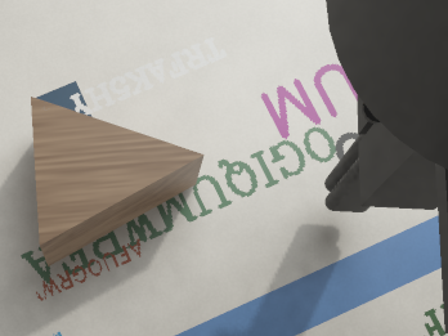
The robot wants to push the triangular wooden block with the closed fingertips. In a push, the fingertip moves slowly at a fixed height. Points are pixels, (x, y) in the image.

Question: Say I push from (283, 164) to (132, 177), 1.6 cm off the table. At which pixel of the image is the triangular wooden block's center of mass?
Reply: (93, 179)

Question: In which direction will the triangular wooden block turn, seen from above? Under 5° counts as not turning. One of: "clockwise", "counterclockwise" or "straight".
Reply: straight
